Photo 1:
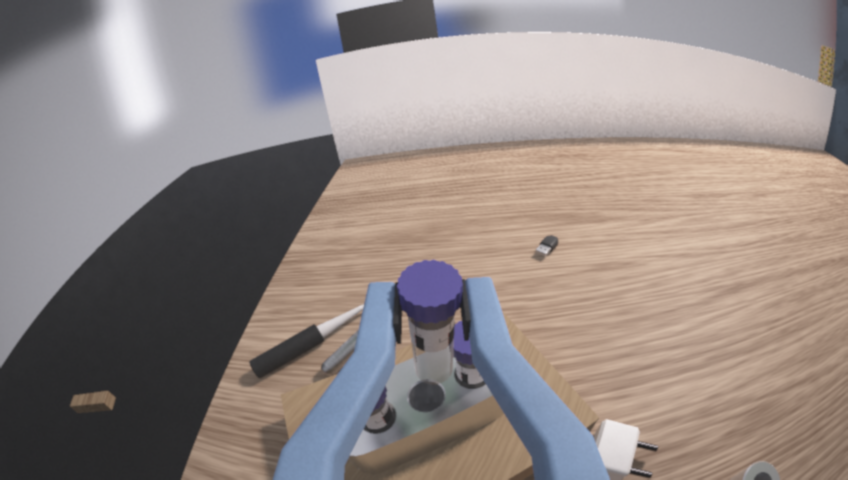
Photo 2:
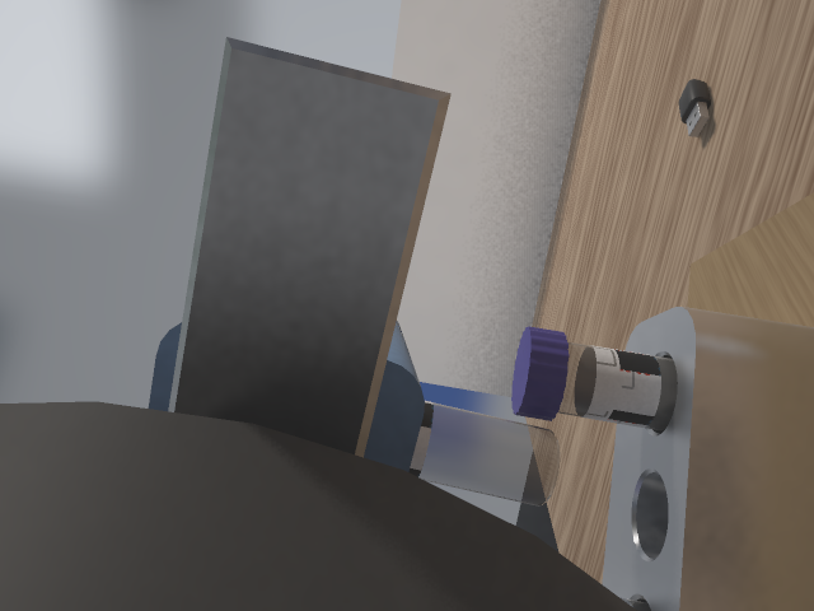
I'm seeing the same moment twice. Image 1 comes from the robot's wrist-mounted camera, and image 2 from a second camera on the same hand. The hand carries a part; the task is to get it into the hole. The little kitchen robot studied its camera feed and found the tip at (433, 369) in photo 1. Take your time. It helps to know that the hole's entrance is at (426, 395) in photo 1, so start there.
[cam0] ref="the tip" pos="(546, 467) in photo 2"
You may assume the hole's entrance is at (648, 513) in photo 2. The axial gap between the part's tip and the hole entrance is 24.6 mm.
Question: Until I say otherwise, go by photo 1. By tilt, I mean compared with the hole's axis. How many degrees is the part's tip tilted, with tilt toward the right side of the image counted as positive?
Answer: -4.2°
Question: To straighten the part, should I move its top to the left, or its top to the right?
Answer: Top to the left
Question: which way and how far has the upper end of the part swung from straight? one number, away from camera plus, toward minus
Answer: -5.4°
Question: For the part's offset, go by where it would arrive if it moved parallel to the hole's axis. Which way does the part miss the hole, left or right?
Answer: right
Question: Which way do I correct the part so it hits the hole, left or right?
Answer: left
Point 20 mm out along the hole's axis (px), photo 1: (420, 375)
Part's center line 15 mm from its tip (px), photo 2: (483, 453)
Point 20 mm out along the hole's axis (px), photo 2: (560, 497)
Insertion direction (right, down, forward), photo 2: [0.99, 0.16, -0.06]
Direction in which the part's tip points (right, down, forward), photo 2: [0.97, 0.23, 0.04]
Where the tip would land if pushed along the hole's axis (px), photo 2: (655, 487)
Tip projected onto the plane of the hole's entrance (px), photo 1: (439, 394)
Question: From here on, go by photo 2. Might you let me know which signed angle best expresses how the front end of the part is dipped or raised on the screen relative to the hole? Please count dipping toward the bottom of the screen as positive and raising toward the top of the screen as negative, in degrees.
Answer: +2.4°
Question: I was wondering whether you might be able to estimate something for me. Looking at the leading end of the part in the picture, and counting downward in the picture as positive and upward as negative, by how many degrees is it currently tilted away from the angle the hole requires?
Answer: +2.4°
